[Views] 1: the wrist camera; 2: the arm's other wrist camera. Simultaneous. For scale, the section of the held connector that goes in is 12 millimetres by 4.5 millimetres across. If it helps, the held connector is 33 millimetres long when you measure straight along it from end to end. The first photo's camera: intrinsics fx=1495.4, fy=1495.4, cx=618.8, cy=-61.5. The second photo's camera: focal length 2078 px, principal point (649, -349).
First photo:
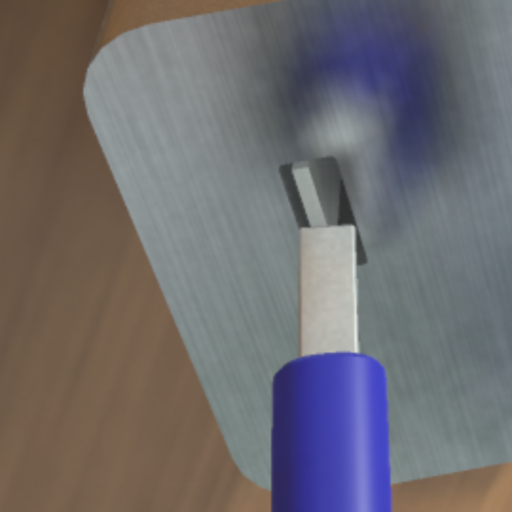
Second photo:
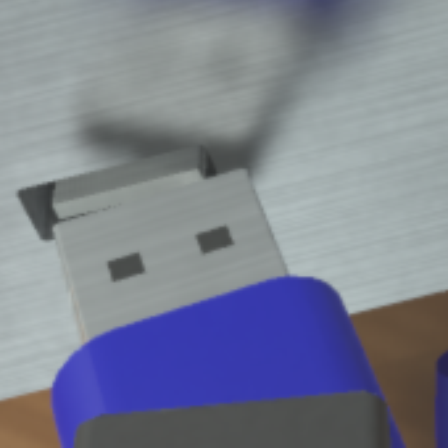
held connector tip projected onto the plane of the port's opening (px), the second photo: (159, 184)
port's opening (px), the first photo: (324, 216)
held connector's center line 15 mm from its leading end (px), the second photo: (212, 391)
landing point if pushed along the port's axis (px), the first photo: (330, 236)
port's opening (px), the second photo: (122, 193)
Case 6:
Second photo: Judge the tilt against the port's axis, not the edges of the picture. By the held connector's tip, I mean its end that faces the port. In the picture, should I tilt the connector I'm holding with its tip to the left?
No
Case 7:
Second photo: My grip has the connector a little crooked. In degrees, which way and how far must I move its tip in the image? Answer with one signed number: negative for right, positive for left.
-16.4°
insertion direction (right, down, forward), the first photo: [-0.11, -0.52, 0.85]
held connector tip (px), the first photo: (328, 261)
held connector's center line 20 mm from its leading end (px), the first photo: (333, 500)
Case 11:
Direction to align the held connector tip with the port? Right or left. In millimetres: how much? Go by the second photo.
left, 2.2 mm
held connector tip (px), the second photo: (154, 220)
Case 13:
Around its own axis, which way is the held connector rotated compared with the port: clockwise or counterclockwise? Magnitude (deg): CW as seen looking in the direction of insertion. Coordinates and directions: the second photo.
clockwise, 12.3 deg
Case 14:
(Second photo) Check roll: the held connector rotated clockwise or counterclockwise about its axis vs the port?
clockwise
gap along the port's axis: 3.0 mm
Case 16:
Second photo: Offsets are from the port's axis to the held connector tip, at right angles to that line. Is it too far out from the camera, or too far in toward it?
Too far in toward the camera, 1.0 mm.
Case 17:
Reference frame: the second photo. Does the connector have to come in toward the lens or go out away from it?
out
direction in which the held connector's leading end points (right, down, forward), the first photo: [-0.14, -0.75, 0.65]
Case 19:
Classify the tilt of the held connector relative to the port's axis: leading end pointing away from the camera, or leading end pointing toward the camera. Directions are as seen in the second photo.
away
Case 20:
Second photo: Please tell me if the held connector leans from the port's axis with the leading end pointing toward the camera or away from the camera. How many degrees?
away, 7.3 deg
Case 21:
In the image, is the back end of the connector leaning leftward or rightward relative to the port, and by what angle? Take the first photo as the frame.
Rightward, 4.8°
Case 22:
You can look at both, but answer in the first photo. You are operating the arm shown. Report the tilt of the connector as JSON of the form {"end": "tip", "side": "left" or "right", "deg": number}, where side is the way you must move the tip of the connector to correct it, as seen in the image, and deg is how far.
{"end": "tip", "side": "right", "deg": 4.8}
